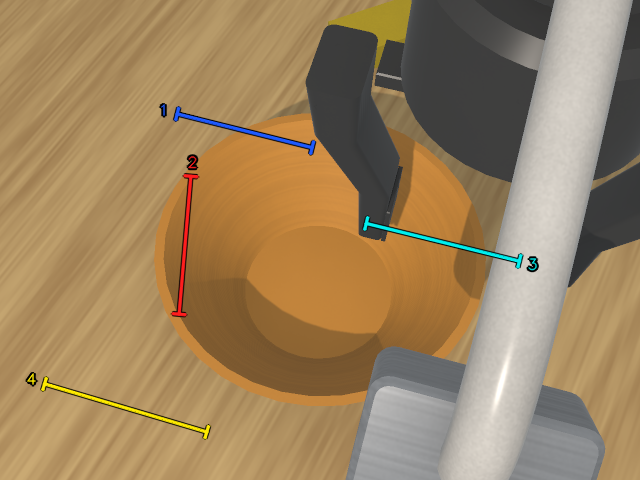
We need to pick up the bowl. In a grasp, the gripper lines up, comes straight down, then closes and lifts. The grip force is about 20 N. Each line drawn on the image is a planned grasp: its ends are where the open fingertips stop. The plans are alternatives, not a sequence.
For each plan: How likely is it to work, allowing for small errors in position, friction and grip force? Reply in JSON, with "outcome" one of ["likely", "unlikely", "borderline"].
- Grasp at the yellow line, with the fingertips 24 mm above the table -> {"outcome": "unlikely"}
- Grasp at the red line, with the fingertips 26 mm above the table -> {"outcome": "unlikely"}
